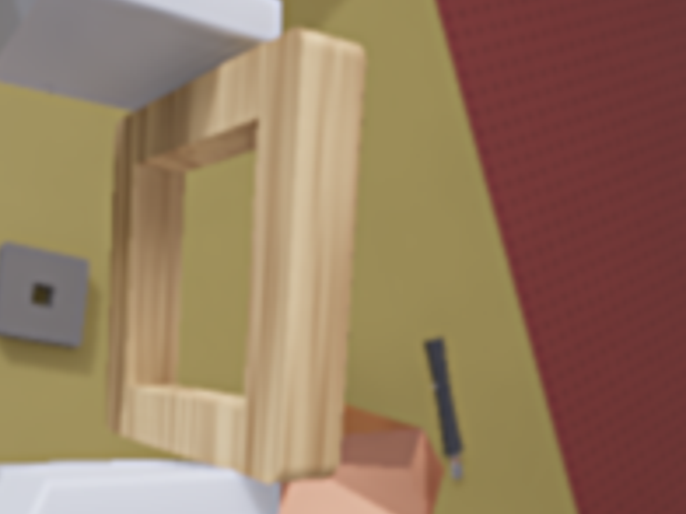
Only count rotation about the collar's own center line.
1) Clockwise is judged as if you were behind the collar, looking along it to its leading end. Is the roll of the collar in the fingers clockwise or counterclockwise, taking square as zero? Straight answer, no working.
clockwise

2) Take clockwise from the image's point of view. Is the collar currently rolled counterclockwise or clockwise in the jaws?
clockwise

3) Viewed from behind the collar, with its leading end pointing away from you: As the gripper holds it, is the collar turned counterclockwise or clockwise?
clockwise

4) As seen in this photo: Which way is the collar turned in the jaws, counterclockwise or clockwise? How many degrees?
7.0° clockwise
